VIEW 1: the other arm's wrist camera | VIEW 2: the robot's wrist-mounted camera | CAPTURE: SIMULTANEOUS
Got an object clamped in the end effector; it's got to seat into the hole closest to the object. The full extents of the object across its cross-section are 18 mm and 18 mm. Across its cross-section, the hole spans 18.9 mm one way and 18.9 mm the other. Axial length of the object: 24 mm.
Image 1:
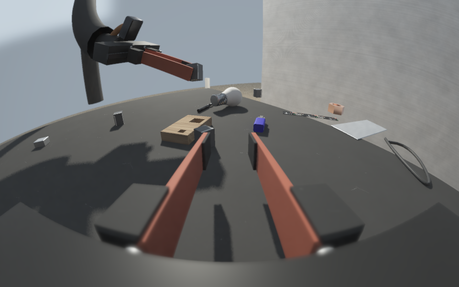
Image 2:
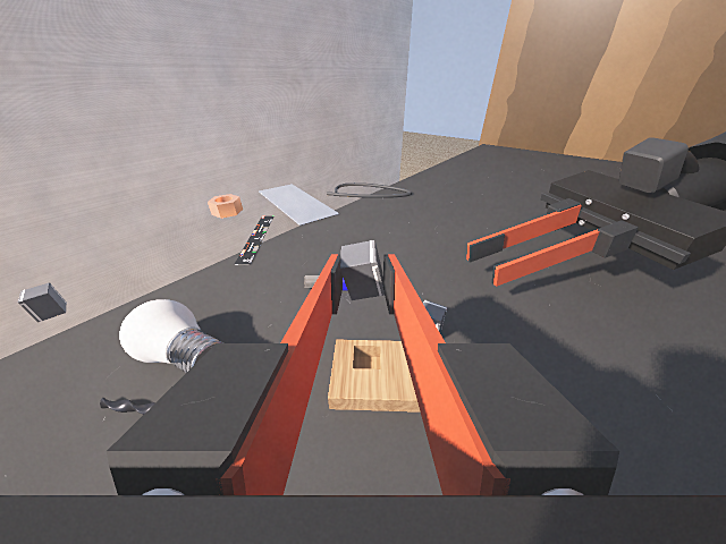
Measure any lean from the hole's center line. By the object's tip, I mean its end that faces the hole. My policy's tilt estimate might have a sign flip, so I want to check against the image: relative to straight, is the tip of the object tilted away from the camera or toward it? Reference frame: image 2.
The tip is tilted away from the camera.
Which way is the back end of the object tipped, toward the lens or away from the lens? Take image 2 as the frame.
Toward the lens
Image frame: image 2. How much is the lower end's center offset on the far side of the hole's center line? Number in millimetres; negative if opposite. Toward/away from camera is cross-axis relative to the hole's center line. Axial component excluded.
0.0
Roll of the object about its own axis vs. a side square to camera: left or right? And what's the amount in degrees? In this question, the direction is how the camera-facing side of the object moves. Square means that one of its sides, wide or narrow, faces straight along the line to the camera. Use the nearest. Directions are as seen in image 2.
10° left
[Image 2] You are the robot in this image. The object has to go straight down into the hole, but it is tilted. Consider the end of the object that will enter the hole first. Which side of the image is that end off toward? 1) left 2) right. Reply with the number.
2
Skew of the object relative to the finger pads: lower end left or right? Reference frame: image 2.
Right
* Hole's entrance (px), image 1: (196,120)
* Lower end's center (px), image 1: (194,80)
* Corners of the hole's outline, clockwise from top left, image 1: (188,122), (194,118), (205,119), (199,123)
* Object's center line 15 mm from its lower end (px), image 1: (194,70)
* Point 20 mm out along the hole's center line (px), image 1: (196,108)
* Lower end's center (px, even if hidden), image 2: (367,286)
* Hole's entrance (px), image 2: (367,356)
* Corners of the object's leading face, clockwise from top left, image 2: (353,278), (382,273), (384,295), (352,300)
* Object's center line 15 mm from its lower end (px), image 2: (361,266)
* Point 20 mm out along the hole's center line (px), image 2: (367,337)
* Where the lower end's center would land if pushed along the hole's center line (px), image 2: (367,356)
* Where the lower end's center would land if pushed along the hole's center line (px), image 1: (196,120)
